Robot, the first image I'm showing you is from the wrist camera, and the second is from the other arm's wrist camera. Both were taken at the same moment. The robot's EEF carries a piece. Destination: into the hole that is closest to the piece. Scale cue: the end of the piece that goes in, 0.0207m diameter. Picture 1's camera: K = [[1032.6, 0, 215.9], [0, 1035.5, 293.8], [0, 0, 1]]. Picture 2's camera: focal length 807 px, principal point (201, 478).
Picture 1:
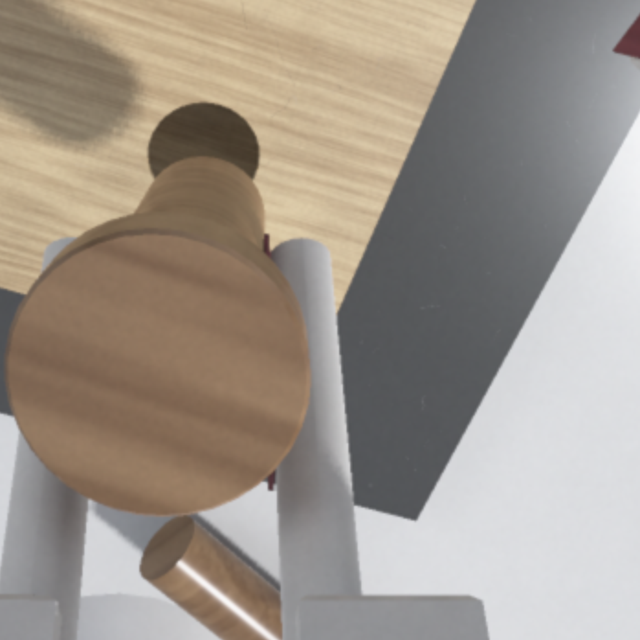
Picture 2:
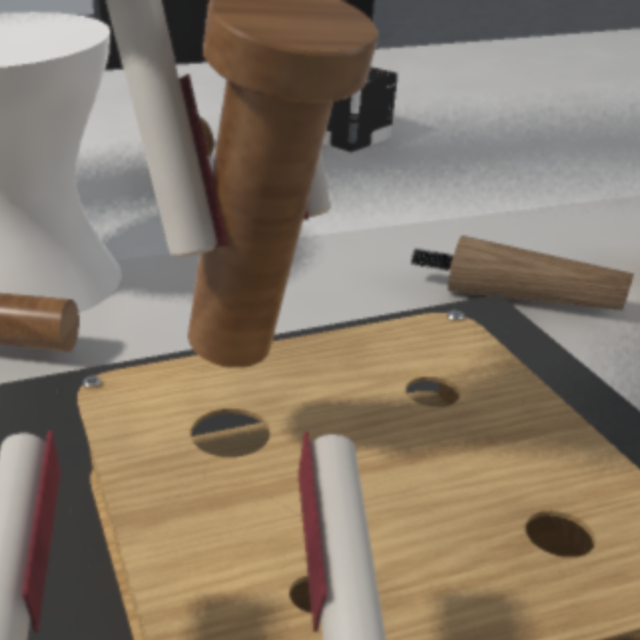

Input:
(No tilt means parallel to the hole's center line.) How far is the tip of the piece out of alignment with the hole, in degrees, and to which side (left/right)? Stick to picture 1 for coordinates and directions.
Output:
3.5 degrees, right

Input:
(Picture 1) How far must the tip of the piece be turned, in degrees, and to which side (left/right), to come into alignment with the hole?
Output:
3.5 degrees, left

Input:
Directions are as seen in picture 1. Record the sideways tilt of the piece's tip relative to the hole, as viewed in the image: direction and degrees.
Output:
Right, 3.5°

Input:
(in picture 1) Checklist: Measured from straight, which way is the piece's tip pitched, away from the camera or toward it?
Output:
The tip is pitched 11.9° away from the camera.

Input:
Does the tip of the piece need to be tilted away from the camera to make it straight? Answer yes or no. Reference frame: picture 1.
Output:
no
